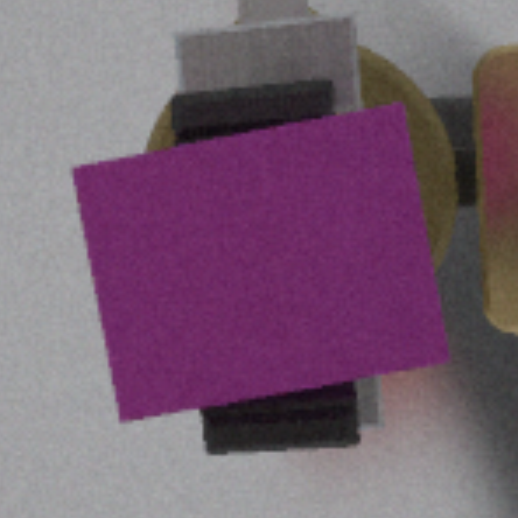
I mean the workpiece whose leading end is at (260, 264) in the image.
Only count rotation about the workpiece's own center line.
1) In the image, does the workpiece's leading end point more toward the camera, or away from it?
toward

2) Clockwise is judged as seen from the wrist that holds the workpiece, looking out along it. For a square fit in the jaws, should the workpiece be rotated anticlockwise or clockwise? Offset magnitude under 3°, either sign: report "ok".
anticlockwise
